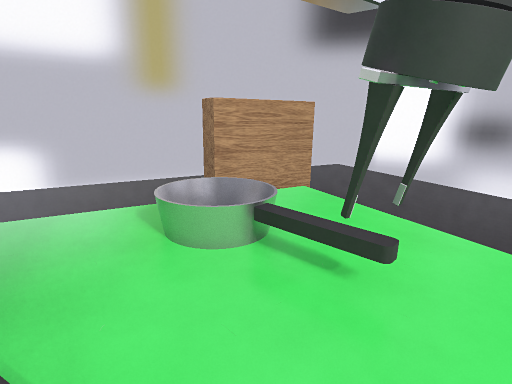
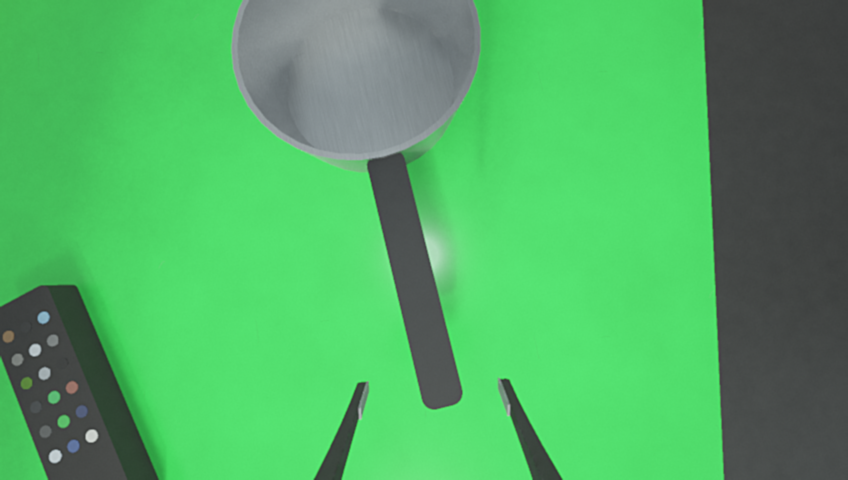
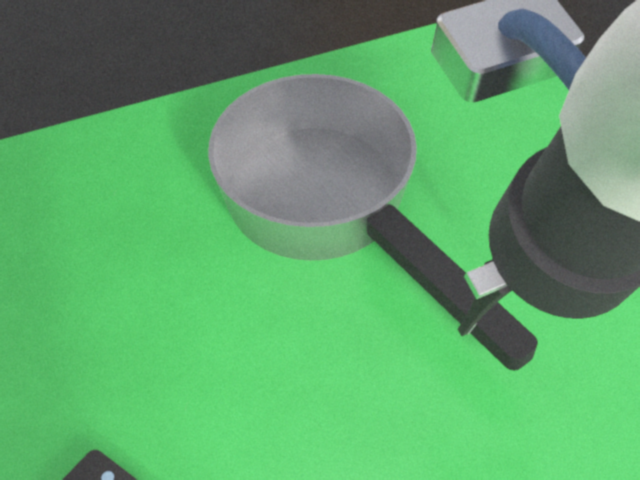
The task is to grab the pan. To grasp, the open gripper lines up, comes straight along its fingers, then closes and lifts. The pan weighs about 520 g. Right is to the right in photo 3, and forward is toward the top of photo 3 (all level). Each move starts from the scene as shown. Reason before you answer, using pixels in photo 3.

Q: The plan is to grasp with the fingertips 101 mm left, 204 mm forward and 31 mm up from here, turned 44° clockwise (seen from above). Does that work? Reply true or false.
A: Open fingertips: [292, 29] and [373, 46]
Their height above the table: 98 mm
Way in: clear.
Between the pads: nothing. They close 51 mm short of it.
Answer: false

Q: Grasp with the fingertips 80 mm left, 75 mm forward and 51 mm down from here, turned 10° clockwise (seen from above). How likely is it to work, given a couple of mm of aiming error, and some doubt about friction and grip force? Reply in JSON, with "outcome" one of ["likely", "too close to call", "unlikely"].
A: Open fingertips: [323, 270] and [405, 250]
Their height above the table: 15 mm
Way in: a finger hits the pan at [414, 235].
Answer: {"outcome": "unlikely"}
